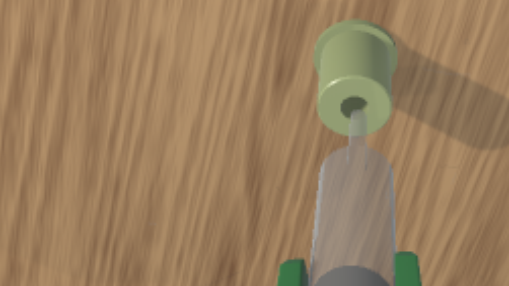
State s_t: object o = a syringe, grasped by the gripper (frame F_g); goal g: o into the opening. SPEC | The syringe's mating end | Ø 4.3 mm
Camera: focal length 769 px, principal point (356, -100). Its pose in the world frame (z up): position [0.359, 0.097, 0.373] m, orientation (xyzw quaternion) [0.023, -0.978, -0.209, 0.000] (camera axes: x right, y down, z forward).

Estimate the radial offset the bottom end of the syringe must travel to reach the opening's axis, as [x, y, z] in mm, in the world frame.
[0.8, 4.6, 0.0]
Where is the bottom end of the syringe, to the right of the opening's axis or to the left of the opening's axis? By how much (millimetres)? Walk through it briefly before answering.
Tip at (358, 116), opening at (354, 107)
Gap along the axis ≈ 8.5 mm
Pushed straight in, it lands at (358, 92)
Its miss has a component of 3.8 px right
Scale that way ≈ 4.16 px/mm
Offset = 3.8 / 4.16 = 0.9 mm
Final answer: right, 0.9 mm
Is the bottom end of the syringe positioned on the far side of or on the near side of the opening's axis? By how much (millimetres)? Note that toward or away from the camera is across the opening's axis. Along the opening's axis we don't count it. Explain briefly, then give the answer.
Tip at (358, 116), opening at (354, 107)
Gap along the axis ≈ 8.5 mm
Pushed straight in, it lands at (358, 92)
Its miss has a component of 15.2 px to the near side
Scale that way ≈ 3.35 px/mm
Offset = 15.2 / 3.35 = 4.5 mm
Final answer: near side, 4.5 mm
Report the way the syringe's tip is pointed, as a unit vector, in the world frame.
[-0.02, 0.11, -0.99]
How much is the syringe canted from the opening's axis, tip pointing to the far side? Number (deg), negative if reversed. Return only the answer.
+7
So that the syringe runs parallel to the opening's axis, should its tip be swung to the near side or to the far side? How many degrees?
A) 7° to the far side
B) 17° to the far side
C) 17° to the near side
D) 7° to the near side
D
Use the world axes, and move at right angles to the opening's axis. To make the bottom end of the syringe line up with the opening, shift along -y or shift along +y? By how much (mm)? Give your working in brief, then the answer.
Move right ≈ -0.9 mm, along [-1.00, -0.03, 0.00]
Move to the far side ≈ 4.5 mm, along [-0.03, 1.00, 0.00]
y: -0.9 × -0.03 + 4.5 × 1.0 = 4.5 mm
Final answer: +y, 4.5 mm
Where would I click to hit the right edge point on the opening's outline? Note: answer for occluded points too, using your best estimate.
(369, 108)
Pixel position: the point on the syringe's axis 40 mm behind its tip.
(354, 243)
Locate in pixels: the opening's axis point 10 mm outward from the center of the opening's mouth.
(354, 136)
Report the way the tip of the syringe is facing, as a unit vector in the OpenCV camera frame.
[0.02, -0.30, 0.95]
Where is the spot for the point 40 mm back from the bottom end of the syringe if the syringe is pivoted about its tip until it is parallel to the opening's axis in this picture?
(356, 262)
